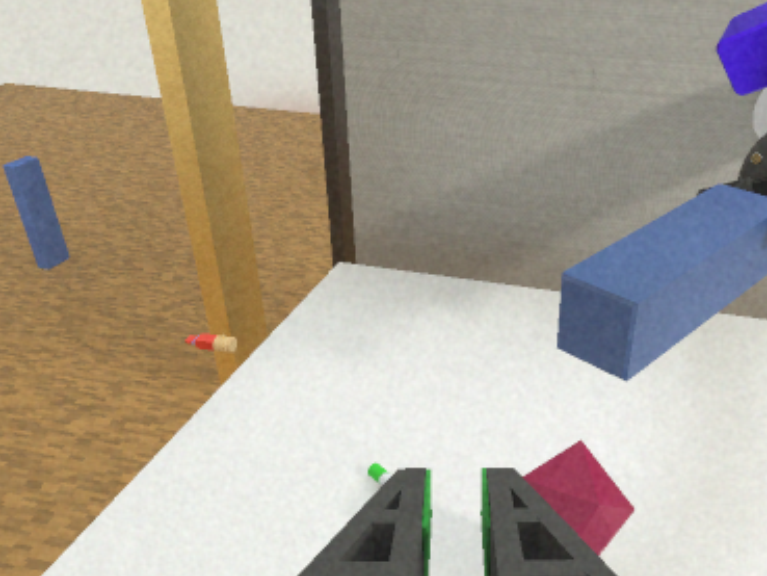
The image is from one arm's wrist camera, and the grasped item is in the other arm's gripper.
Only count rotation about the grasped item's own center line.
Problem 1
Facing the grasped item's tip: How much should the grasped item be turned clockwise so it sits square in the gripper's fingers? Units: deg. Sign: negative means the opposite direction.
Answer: -27
